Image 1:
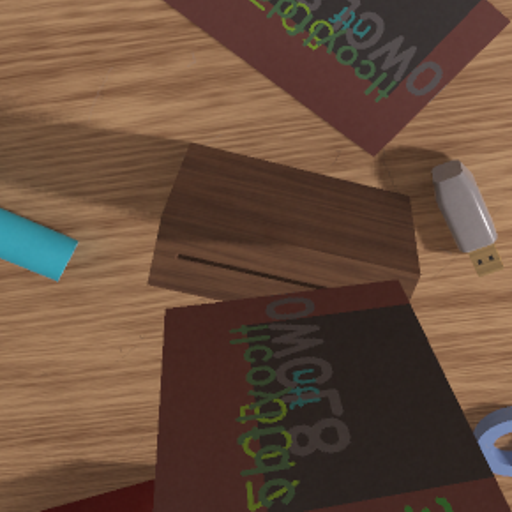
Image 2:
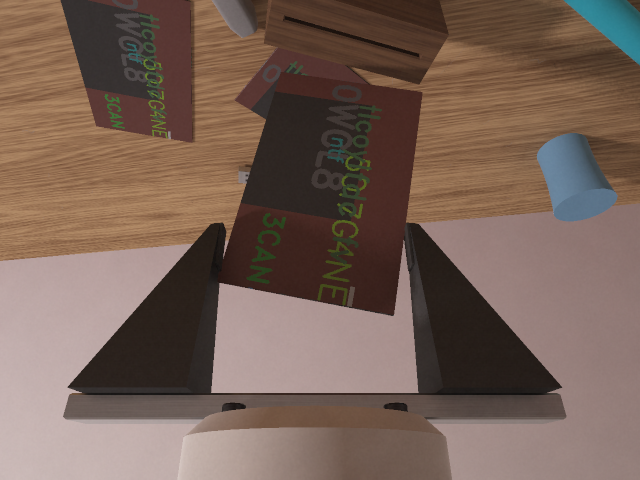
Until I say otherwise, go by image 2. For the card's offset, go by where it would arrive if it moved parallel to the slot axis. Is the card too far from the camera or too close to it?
Too far from the camera, by 7.8 mm.

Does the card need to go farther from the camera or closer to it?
Closer to the camera, by 7.8 mm.

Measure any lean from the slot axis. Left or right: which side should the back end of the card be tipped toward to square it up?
Right

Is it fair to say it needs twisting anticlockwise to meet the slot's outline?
No

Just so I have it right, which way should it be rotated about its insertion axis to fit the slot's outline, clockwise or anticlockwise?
Clockwise

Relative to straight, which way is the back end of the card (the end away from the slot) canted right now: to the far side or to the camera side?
Far side

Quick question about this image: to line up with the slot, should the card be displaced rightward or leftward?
It should be displaced rightward.

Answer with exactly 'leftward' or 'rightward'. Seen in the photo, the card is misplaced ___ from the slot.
leftward

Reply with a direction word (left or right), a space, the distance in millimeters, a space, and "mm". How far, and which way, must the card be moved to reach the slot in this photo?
right 3.1 mm
